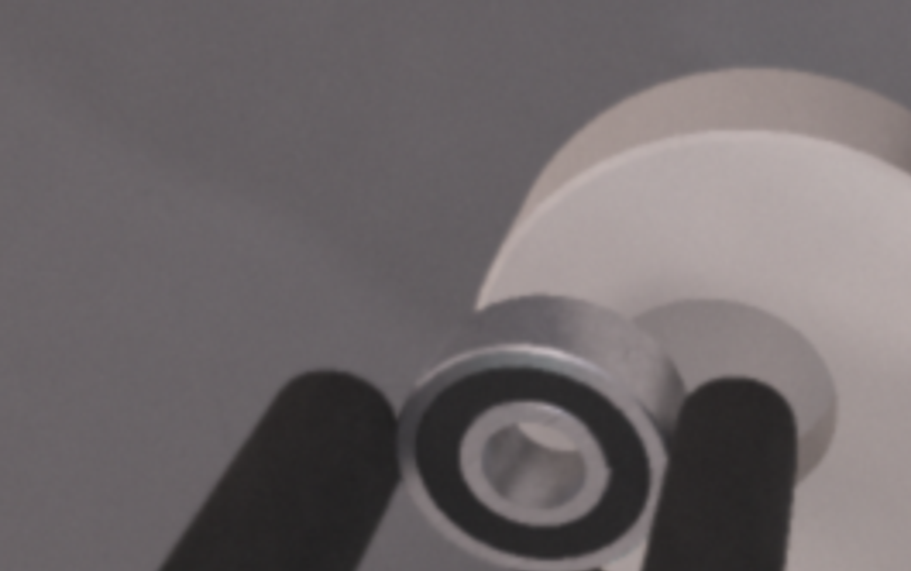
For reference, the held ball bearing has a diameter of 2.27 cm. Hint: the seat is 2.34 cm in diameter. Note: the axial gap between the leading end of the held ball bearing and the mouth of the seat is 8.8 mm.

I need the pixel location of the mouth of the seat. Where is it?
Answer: x=713, y=407
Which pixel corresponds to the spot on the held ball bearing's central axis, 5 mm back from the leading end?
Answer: x=545, y=441
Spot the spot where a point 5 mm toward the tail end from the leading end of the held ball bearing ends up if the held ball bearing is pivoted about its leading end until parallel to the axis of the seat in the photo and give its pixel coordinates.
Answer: x=549, y=441
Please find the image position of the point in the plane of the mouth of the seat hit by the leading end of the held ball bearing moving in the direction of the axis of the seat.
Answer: x=579, y=357
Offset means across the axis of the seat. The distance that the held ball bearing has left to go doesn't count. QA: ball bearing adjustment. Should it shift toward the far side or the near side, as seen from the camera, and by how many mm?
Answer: Far side, 2 mm
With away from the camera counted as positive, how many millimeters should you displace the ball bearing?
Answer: 2 mm
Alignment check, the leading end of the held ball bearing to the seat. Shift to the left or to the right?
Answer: Right
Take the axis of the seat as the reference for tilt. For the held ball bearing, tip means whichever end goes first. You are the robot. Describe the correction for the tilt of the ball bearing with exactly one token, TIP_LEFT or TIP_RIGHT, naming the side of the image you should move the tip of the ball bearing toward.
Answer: TIP_LEFT
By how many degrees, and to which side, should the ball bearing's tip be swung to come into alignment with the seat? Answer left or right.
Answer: 3 degrees, left
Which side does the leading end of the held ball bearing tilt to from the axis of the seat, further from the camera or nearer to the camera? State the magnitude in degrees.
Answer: Nearer, 1 degree
